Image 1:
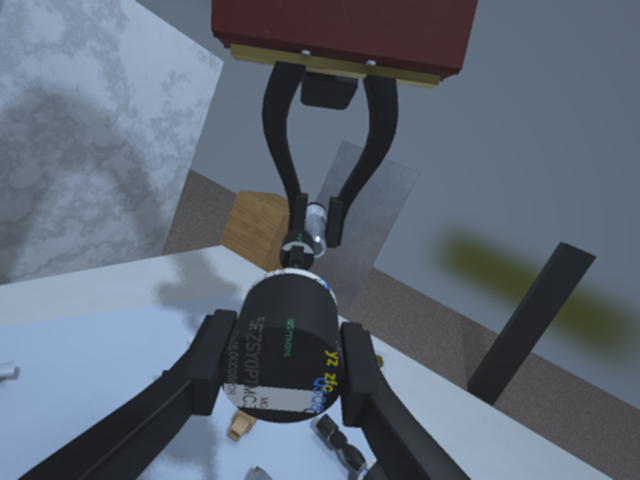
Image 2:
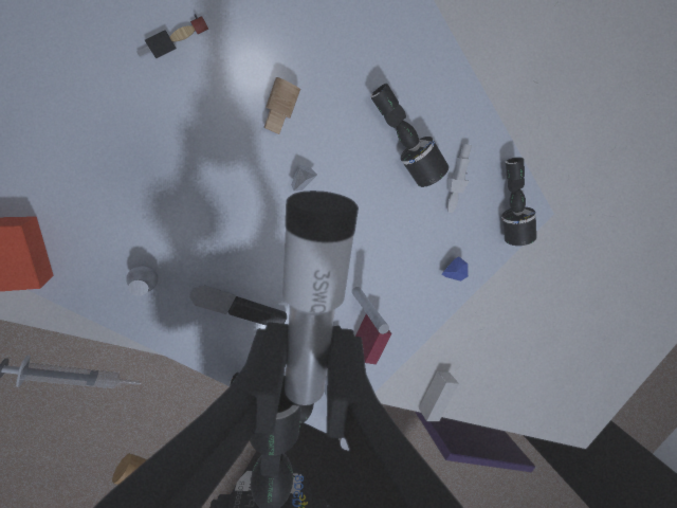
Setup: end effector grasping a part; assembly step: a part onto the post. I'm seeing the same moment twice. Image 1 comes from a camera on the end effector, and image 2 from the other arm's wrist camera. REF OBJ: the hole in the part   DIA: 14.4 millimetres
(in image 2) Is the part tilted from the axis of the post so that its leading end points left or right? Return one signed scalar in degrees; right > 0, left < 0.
0
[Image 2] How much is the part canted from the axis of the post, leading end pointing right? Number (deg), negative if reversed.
0
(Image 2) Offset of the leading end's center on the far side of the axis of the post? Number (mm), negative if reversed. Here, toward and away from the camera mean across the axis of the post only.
-1.2
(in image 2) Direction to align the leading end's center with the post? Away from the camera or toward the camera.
away
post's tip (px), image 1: [314, 248]
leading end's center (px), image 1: [298, 243]
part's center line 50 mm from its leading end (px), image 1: [293, 288]
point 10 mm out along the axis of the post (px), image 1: [314, 255]
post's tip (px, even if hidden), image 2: [304, 392]
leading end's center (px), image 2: [275, 394]
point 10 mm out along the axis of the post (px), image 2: [302, 411]
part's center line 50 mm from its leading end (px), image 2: [272, 479]
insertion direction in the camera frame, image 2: [0.11, -0.88, -0.46]
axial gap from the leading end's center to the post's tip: 0.1 mm
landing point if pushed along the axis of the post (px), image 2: [275, 394]
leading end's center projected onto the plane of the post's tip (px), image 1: [298, 243]
